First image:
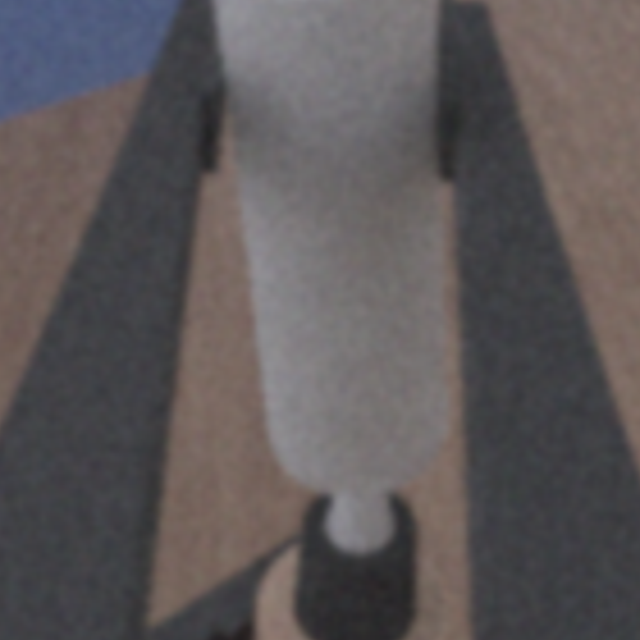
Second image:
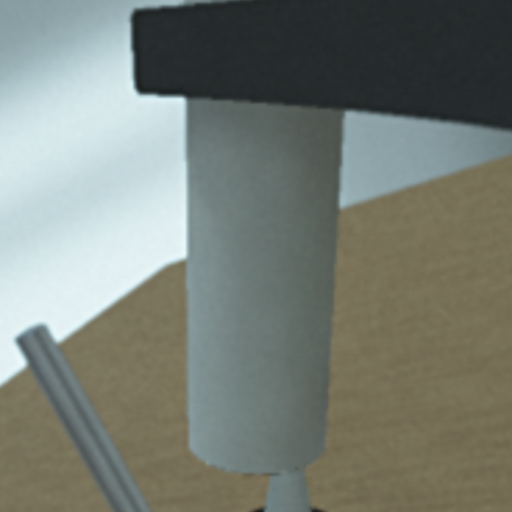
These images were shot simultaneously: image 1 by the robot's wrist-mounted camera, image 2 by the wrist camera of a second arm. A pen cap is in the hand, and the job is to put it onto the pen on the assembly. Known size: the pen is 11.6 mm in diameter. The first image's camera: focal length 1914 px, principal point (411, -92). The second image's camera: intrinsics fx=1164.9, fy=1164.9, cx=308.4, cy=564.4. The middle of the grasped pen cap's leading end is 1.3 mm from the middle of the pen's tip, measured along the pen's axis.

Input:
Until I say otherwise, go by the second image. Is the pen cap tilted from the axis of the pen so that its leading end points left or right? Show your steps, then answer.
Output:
Leading end at (257, 444)
30 mm back along its center line: (263, 181)
If it were straight, that would be at (254, 174)
The difference has a component of 9.5 px right
At about 9.55 px/mm, that's 9.5 / 9.55 = 1.0 mm
Its back end leans asin(1.0 / 30) = 2° that way, so its leading end points left
=> left

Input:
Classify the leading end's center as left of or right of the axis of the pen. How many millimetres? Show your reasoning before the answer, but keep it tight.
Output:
Leading end at (257, 444), pen at (288, 463)
Gap along the axis ≈ 1.3 mm
Pushed straight on, it lands at (257, 455)
Its miss has a component of 30.6 px left
Scale that way ≈ 8.63 px/mm
Offset = 30.6 / 8.63 = 3.5 mm
=> left, 3.5 mm

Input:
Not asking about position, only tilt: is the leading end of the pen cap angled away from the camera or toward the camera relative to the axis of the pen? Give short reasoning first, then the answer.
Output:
If it were straight, the pen cap would be seen about 73° from end-on
It's seen about 64° from end-on
Its back end leans 73 - 64 = 9° toward the camera, so its leading end points away from the camera
=> away

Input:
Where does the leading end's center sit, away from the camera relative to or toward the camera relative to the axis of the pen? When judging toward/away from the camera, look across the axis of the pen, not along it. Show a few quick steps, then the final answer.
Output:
The second image: leading end at (257, 444), pen at (288, 463)
The first image: leading end at (358, 421), pen at (362, 471)
Let g be the gap along the axis, d the offset away from the second image's camera, and s the offset to the right in the second image
s ≈ -3.6 mm
In the second image it looks 2.1 mm out along the axis: 0.95 g + 0.31 d = 2.1
In the first image it looks -0.7 mm across the axis (right is positive): 0.69 d + 0.73 s = -0.7
Solving: g = 1.3 mm, d = 2.8 mm
=> away
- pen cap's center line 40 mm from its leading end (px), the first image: (334, 100)
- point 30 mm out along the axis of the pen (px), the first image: (378, 206)
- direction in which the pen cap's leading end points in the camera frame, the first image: [0.03, 0.78, 0.63]
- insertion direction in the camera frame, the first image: [-0.05, 0.85, 0.52]
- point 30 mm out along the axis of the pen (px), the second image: (287, 189)
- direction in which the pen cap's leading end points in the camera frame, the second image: [-0.04, 0.85, 0.52]
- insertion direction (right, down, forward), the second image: [-0.01, 0.92, 0.39]
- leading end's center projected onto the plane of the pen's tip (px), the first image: (357, 432)

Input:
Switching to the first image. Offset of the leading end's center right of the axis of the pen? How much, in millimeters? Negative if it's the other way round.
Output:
-0.6
